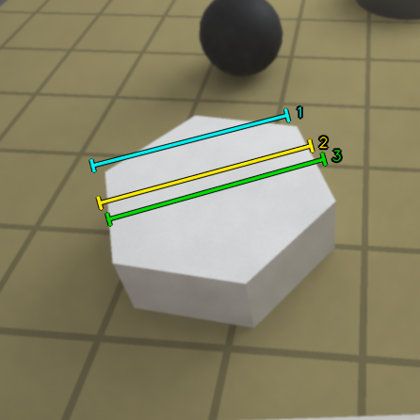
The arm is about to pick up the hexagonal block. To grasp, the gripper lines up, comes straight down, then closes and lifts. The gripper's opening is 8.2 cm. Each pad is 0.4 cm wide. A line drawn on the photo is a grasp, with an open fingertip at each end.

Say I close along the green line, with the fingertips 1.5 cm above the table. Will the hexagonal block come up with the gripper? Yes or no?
Yes
